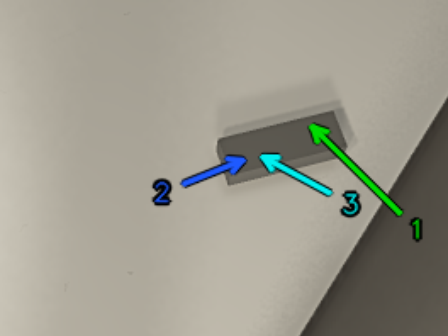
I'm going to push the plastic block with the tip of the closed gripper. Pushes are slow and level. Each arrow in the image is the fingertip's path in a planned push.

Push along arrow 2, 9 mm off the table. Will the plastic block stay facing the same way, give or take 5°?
Yes
